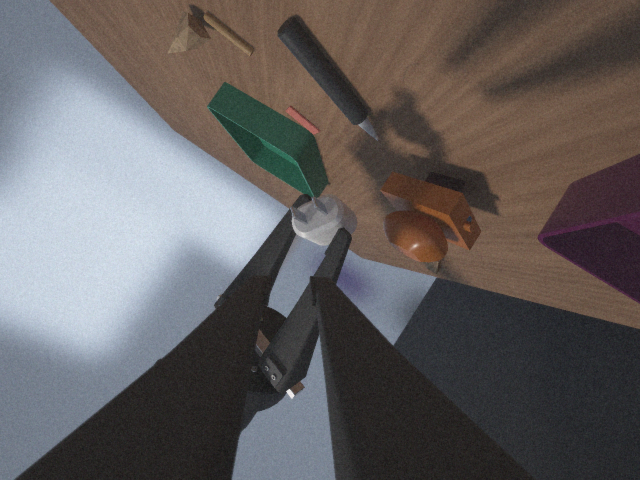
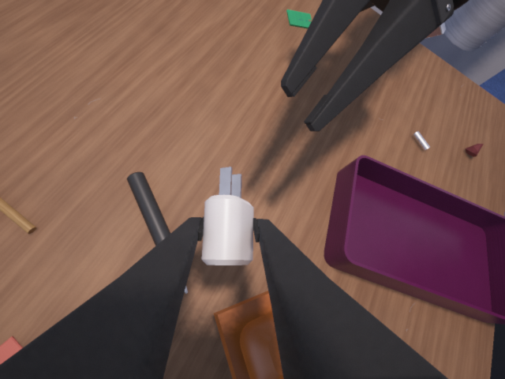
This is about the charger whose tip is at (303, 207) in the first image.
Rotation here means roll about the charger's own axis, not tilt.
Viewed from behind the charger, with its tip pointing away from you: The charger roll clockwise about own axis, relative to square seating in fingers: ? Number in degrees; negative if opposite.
-26

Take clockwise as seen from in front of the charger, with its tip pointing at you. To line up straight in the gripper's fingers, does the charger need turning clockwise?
no
